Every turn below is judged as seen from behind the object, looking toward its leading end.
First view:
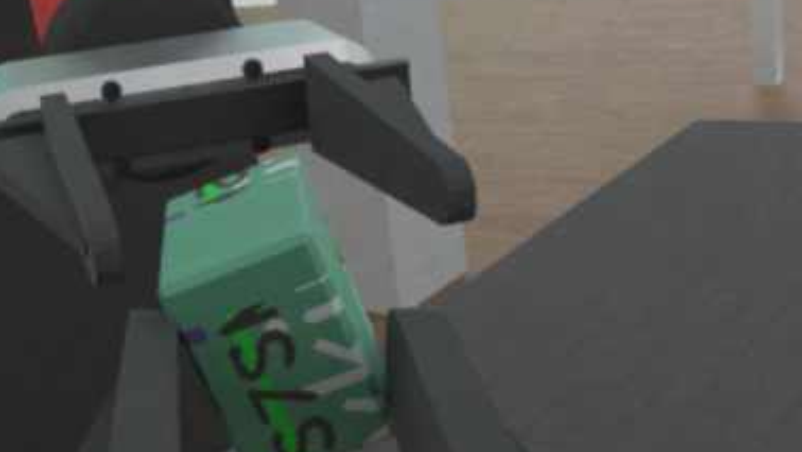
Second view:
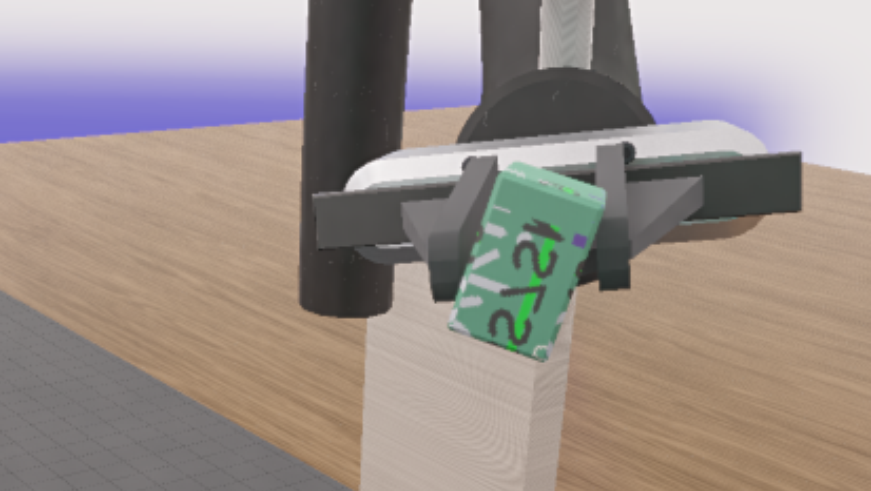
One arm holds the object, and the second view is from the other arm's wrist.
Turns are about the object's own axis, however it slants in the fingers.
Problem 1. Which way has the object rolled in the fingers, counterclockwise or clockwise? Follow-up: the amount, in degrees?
23° counterclockwise

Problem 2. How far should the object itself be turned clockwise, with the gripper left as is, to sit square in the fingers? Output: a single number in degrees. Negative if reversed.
23
